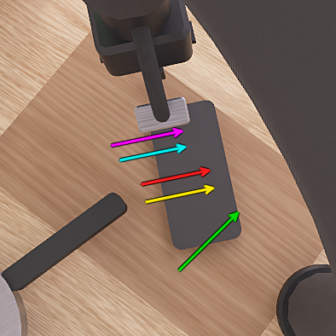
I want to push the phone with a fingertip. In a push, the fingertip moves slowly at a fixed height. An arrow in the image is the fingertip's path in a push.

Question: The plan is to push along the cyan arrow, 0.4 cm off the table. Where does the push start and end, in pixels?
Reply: From (120, 160) to (184, 147)

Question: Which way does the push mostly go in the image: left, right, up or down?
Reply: right

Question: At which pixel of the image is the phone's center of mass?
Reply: (194, 173)

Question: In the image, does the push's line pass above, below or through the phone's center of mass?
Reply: Above it

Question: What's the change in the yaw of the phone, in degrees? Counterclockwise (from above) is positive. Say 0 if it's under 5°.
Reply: -23
